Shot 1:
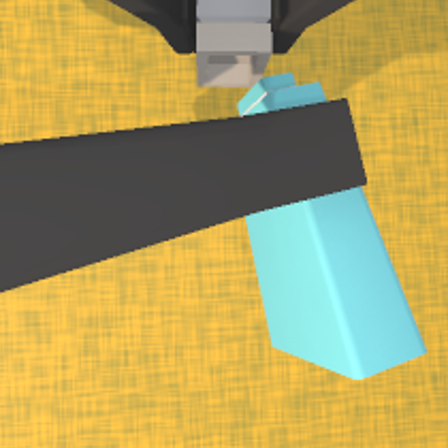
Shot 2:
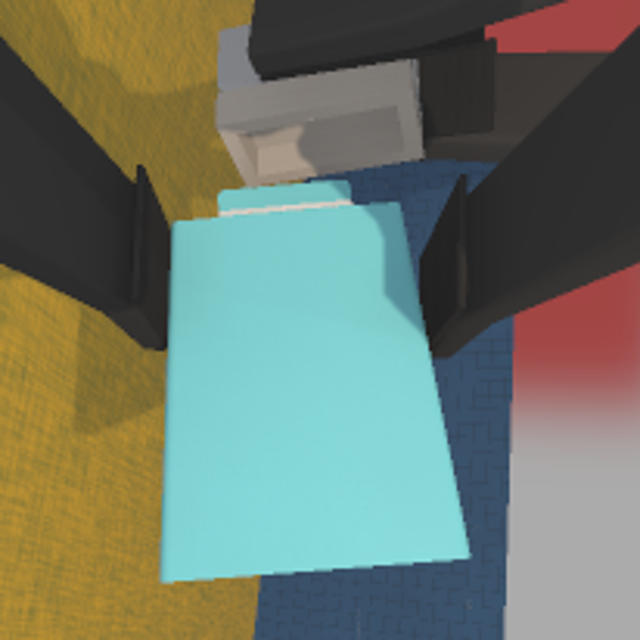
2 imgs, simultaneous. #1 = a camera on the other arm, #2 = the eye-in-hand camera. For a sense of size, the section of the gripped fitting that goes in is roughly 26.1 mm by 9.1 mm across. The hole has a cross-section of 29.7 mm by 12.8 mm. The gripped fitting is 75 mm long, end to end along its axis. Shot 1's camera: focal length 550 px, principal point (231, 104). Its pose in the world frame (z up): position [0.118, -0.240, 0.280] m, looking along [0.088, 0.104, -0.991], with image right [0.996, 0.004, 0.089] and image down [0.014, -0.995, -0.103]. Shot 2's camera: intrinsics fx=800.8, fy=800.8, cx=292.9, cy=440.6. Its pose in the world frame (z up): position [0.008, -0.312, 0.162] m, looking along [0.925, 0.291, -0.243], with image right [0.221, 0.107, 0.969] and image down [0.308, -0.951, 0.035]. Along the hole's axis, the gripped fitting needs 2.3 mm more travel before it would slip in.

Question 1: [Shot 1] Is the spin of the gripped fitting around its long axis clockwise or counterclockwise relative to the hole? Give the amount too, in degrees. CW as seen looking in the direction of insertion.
13 degrees clockwise

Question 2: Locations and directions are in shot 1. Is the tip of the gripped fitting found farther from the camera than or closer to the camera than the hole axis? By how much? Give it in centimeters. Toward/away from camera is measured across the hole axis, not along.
1.11 cm farther

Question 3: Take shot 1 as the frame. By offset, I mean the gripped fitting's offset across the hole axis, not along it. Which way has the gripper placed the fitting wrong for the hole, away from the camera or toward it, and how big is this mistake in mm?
Away from the camera, 11.1 mm.

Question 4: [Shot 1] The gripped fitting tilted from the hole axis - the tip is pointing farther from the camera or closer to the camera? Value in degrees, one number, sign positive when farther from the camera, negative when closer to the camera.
-1
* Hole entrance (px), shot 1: (230, 71)
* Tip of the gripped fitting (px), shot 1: (262, 88)
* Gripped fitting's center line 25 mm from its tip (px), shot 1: (286, 169)
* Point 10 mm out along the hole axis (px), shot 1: (230, 106)
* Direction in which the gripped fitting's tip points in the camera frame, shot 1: [-0.26, -0.94, 0.21]
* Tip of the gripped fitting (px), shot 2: (284, 193)
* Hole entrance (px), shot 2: (322, 142)
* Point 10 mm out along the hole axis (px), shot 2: (323, 188)
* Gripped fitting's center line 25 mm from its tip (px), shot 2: (294, 314)
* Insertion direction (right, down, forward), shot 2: [0.00, -0.95, 0.32]
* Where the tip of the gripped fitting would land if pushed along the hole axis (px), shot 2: (284, 183)
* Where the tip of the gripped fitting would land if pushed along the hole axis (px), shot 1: (262, 80)

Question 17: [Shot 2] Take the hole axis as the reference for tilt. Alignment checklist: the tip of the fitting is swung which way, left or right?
left
